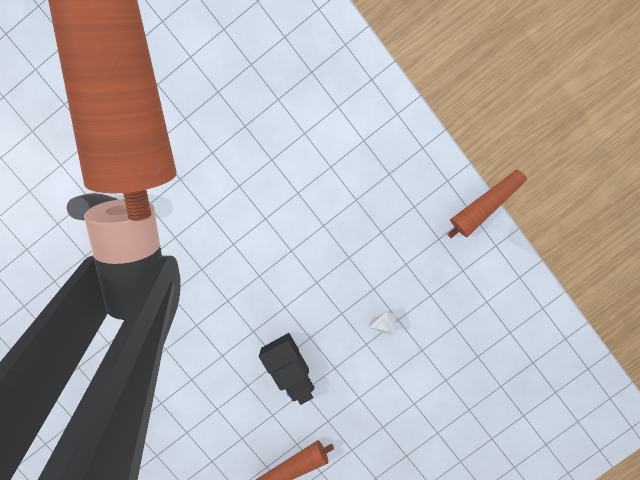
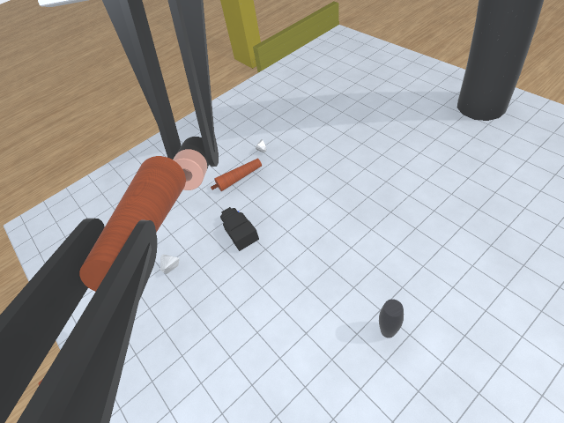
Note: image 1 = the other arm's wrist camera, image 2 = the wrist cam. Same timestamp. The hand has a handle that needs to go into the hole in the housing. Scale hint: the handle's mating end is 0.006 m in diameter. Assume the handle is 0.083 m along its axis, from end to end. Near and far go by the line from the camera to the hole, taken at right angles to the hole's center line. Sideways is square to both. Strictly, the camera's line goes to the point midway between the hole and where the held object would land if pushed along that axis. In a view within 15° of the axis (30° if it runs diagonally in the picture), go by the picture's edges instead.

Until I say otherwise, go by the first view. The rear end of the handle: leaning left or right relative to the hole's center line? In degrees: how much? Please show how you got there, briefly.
Tip at [140, 216]
30 mm back along its center line: [115, 100]
If it were straight, that would be at [119, 100]
The difference has a component of 3.9 px left
At about 4.59 px/mm, that's 3.9 / 4.59 = 0.8 mm
Its rear end leans asin(0.8 / 30) = 2° that way, so its tip points right
So: Left, 2°
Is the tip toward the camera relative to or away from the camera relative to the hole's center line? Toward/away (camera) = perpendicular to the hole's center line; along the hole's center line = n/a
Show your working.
The first view: tip at [140, 216], hole at [119, 209]
The second view: tip at [168, 168], hole at [185, 175]
Let g be the gap along the axis, d the offset away from the first view's camera, and s the offset to the right in the first view
s ≈ 4.8 mm
In the first view it looks -2.5 mm out along the axis: 0.93 g + 0.35 d - 0.01 s = -2.5
In the second view it looks -9.0 mm across the axis (right is positive): 0.89 d - 0.46 s = -9.0
Solving: g = 0.2 mm, d = -7.6 mm
So: Toward
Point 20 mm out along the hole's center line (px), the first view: [105, 138]
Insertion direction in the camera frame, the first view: [-0.01, 0.90, 0.43]
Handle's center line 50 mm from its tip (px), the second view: [136, 221]
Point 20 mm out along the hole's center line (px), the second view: [175, 194]
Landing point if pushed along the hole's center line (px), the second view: [168, 168]
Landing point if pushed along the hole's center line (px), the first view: [140, 217]
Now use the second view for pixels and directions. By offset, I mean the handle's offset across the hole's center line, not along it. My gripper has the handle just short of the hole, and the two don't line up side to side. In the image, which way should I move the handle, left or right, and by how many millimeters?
Right, 8.9 mm
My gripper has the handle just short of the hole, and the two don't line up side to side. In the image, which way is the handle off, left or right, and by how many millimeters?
Left, 8.9 mm
